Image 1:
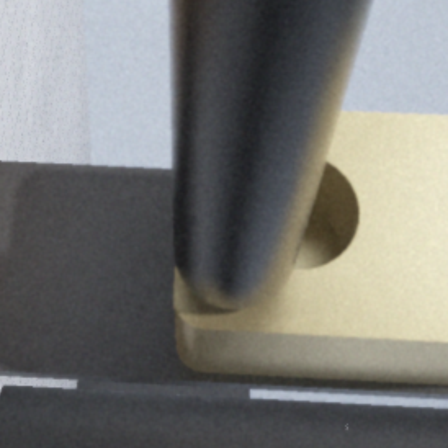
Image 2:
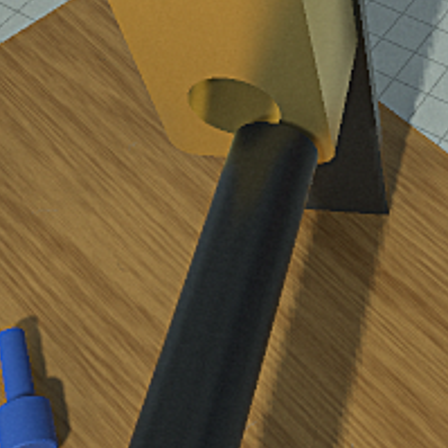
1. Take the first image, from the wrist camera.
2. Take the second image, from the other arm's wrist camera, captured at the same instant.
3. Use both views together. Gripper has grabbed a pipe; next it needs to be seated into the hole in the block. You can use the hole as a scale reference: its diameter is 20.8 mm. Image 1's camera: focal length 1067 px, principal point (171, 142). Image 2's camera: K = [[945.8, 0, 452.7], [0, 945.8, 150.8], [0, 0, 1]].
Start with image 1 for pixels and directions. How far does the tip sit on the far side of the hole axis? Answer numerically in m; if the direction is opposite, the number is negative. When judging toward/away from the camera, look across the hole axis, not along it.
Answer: -0.0101
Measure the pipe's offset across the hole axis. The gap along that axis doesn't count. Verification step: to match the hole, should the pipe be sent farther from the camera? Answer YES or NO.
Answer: YES
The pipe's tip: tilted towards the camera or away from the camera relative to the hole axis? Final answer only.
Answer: towards
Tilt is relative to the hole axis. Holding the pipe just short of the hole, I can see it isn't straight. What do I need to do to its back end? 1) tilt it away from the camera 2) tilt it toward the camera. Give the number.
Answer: 2
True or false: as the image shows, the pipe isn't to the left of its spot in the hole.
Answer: False
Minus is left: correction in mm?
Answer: 8.8 mm
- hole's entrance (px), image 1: (297, 210)
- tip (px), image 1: (234, 249)
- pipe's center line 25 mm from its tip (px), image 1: (242, 190)
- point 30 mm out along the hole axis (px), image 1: (317, 139)
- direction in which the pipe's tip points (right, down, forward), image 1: [0.01, 0.43, 0.90]
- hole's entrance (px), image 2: (234, 107)
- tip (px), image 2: (276, 148)
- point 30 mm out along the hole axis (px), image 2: (200, 221)
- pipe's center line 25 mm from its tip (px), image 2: (247, 241)
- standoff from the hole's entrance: 0.0031 m
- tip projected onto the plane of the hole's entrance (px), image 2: (278, 137)
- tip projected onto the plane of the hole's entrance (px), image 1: (234, 255)
